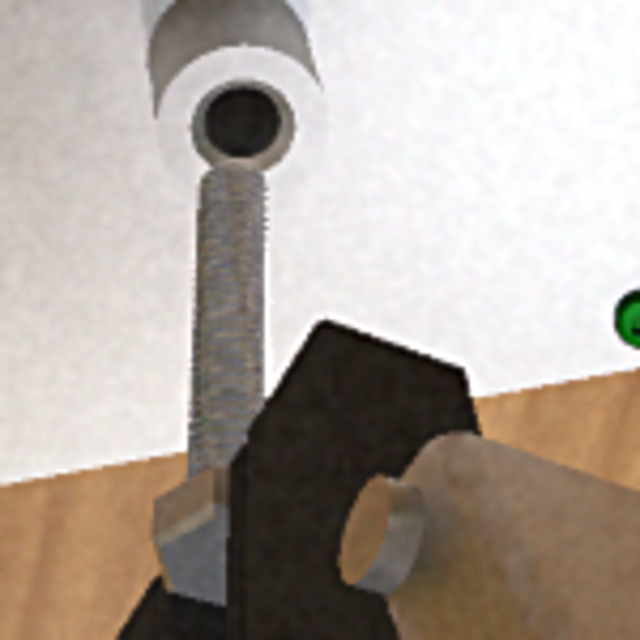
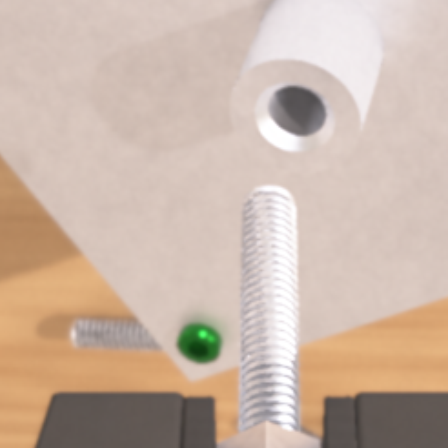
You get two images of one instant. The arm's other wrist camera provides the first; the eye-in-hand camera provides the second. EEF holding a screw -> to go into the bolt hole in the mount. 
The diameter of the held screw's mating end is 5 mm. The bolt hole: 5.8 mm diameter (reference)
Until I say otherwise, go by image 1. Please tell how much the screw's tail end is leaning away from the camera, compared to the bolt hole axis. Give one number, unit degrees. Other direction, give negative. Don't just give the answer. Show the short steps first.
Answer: If it were straight, the screw would be seen about 26° from end-on
It's seen about 37° from end-on
Its tail end leans 37 - 26 = 11° away from the camera, so its tip points toward the camera
Final answer: 11
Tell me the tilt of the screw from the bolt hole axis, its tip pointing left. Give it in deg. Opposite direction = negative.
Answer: -7
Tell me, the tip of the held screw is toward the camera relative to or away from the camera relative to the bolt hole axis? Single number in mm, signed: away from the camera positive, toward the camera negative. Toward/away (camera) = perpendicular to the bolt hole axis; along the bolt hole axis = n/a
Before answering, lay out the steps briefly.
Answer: Image 1: tip at (233, 188), bolt hole at (243, 128)
Image 2: tip at (268, 205), bolt hole at (294, 117)
Let g be the gap along the axis, d the offset away from image 1's camera, and s the offset to the right in image 1
s ≈ -1.5 mm
In image 1 it looks 3.8 mm out along the axis: 0.42 g + 0.91 d + 0.01 s = 3.8
In image 2 it looks 8.2 mm out along the axis: 0.6 g - 0.61 d - 0.52 s = 8.2
Solving: g = 11.3 mm, d = -1.0 mm
Final answer: -1.0
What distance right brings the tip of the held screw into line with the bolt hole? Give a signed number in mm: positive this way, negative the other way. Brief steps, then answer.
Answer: Tip at (233, 188), bolt hole at (243, 128)
Gap along the axis ≈ 11.5 mm
Pushed straight in, it lands at (220, 119)
Its miss has a component of 20.3 px left
Scale that way ≈ 13.6 px/mm
Offset = 20.3 / 13.6 = 1.5 mm
Final answer: 1.5
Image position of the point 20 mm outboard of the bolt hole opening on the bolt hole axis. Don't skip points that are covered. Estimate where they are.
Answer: (269, 256)
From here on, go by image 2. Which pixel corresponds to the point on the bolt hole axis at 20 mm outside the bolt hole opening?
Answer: (248, 249)
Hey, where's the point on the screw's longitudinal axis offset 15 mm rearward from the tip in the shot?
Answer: (269, 317)
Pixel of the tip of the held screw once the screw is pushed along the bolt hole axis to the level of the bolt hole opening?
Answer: (294, 133)
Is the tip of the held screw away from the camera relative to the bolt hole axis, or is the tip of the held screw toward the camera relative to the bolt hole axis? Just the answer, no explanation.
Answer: Away
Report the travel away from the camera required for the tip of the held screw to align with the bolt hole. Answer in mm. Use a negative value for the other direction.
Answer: -1.8
